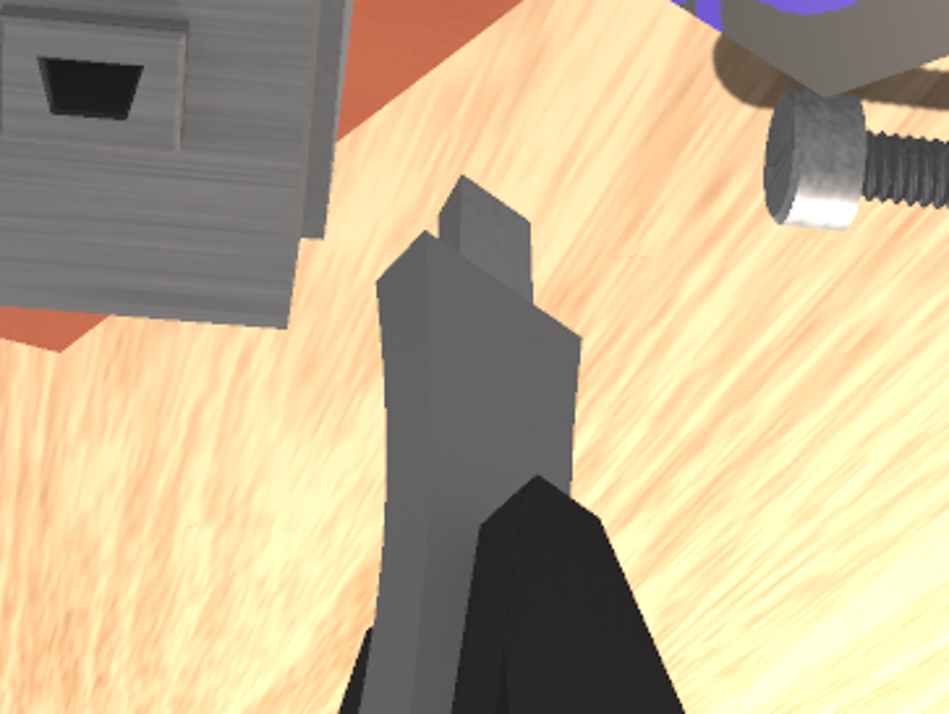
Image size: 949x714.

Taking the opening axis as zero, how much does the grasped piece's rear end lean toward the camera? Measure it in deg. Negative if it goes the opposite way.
2
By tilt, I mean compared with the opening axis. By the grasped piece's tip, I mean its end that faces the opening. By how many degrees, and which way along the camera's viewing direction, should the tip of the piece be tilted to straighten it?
2° toward the camera
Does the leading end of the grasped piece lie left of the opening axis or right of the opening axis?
right
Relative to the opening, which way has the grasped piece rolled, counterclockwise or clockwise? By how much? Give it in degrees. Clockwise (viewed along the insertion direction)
clockwise, 34°
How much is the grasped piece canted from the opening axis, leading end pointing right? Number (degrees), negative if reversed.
0
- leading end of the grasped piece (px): (479, 213)
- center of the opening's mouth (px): (89, 89)
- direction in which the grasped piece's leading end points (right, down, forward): [-0.03, -0.39, 0.92]
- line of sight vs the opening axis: 33°
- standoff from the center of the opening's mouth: 11.4 mm
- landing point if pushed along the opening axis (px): (481, 113)
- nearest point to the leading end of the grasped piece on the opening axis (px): (58, 188)
